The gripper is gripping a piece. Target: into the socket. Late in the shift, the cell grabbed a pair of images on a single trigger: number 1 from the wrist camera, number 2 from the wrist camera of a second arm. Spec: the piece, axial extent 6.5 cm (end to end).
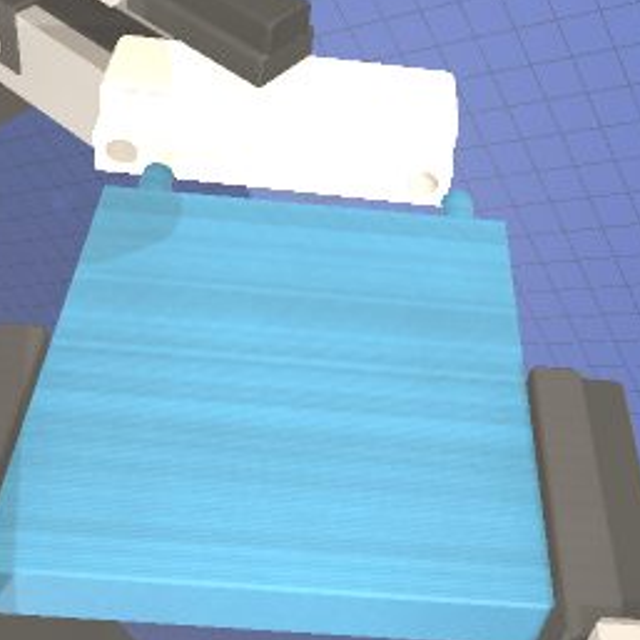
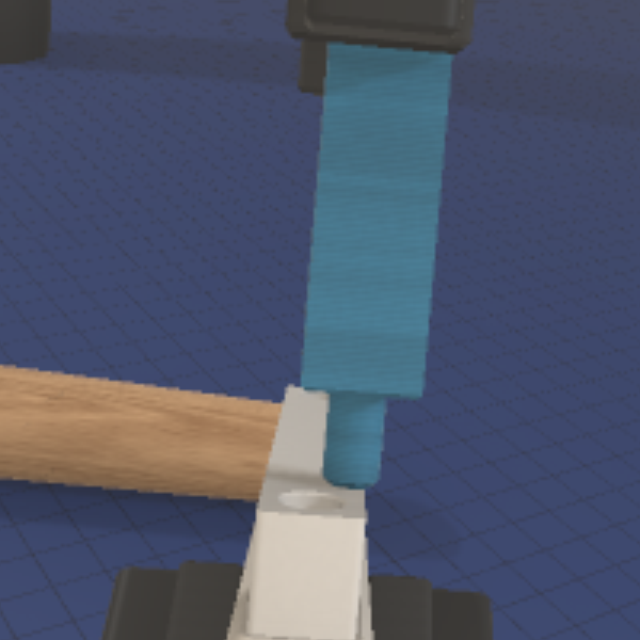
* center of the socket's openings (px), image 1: (273, 168)
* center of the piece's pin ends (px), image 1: (309, 185)
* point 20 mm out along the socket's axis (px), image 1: (259, 265)
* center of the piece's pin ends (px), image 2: (343, 426)
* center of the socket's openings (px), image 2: (318, 437)
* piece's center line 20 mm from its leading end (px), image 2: (359, 237)
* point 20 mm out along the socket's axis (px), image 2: (335, 239)
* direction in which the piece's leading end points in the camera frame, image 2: [-0.09, 1.00, 0.02]
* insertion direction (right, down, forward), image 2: [-0.09, 1.00, 0.02]
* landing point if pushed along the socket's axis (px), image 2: (343, 427)
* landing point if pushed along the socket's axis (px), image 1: (309, 184)
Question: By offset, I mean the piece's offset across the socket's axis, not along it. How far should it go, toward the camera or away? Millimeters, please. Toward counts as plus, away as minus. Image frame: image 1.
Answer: +2.5 mm
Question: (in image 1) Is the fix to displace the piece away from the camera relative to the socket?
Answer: No
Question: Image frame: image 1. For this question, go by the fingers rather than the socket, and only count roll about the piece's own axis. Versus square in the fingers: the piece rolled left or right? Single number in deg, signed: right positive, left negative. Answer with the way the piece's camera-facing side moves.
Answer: 0
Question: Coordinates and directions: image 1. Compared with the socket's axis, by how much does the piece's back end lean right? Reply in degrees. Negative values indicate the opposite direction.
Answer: 0
